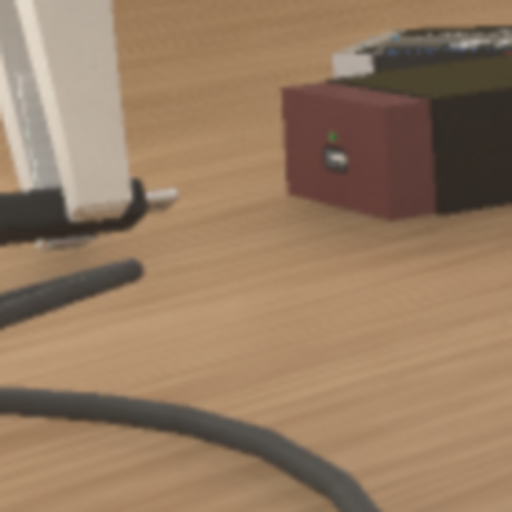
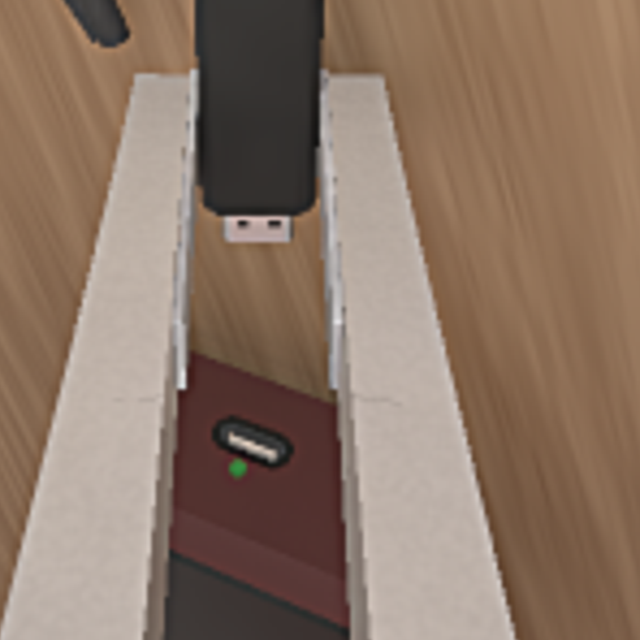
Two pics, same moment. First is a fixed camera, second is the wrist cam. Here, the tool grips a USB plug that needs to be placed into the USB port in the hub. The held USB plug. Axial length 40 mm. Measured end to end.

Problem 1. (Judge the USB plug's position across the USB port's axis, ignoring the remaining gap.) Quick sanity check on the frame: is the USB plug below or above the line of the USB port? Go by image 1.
Below

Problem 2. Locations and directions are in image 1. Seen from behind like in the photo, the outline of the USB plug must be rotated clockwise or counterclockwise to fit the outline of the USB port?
clockwise

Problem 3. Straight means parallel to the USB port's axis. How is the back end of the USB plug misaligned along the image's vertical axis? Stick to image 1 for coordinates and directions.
Tilted up
